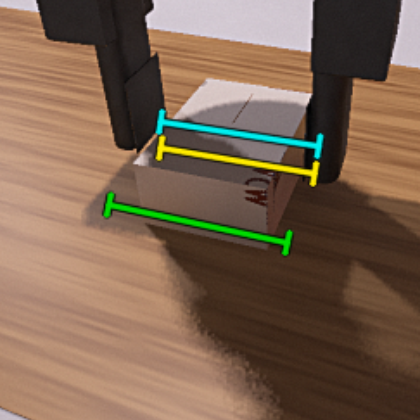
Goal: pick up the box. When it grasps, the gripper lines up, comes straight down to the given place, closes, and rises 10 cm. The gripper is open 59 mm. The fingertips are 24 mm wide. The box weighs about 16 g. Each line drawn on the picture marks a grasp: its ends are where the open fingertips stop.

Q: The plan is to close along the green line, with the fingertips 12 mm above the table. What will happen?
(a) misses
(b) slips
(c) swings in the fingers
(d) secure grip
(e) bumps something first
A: d
